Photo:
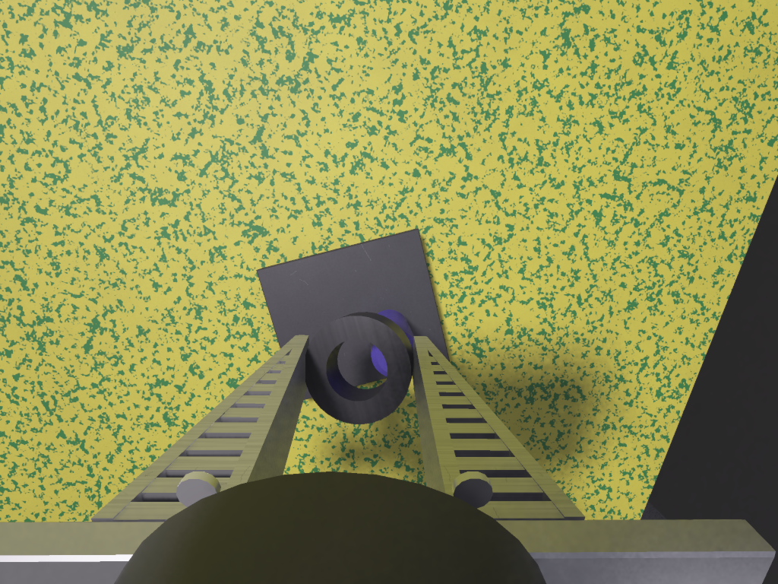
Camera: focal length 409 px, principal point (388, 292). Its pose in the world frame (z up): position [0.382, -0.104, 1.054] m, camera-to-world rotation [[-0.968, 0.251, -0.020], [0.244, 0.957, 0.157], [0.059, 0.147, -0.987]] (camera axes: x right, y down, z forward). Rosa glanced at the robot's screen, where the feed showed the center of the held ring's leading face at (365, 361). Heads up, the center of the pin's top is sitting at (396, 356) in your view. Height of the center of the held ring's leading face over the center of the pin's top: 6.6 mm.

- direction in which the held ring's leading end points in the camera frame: [0.13, -0.04, 0.99]
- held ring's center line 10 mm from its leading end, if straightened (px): (365, 371)
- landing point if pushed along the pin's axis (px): (364, 354)

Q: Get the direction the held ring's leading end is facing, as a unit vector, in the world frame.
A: [-0.16, 0.15, -0.98]

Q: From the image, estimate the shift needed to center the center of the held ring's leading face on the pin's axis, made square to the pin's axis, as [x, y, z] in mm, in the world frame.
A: [-9.9, 3.2, 0.0]

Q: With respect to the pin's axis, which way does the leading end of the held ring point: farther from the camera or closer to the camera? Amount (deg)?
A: farther, 8°

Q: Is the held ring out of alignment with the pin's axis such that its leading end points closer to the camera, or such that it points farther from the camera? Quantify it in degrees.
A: farther, 8°

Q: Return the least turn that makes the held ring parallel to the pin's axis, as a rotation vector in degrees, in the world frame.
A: [-9, -9, 0]

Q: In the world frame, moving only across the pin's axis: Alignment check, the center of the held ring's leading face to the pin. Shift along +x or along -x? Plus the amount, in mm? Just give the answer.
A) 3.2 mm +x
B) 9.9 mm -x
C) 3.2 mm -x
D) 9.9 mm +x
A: B

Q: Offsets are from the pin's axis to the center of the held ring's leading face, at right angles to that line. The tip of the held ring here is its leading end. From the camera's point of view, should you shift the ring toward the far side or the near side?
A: The far side

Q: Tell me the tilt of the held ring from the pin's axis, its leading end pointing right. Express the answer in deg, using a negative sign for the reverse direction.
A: 10

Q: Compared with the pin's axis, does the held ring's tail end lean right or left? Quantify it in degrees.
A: left, 10°
